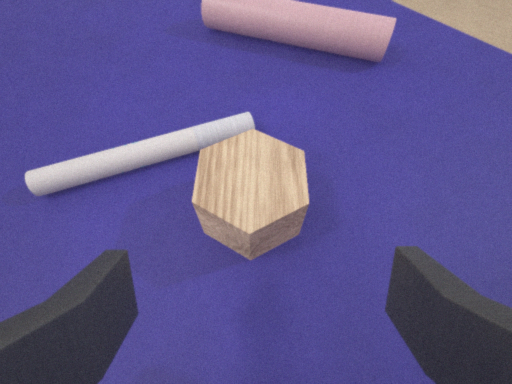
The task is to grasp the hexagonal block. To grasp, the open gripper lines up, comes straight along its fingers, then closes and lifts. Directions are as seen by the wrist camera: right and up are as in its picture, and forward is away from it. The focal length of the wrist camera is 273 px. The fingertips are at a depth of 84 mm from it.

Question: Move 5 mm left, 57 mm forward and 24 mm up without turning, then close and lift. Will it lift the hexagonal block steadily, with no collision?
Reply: Yes

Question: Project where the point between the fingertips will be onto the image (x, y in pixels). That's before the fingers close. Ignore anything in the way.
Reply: (250, 199)

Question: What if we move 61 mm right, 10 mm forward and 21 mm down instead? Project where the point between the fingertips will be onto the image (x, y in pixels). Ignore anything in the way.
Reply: (436, 333)

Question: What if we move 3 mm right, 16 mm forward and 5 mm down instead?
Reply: (269, 282)

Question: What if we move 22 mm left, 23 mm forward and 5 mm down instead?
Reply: (205, 275)

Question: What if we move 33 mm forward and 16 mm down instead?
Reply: (260, 293)

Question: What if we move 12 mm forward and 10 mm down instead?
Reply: (261, 298)

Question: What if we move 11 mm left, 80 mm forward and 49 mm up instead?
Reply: (241, 156)

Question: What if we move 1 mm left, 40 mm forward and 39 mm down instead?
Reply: (257, 337)
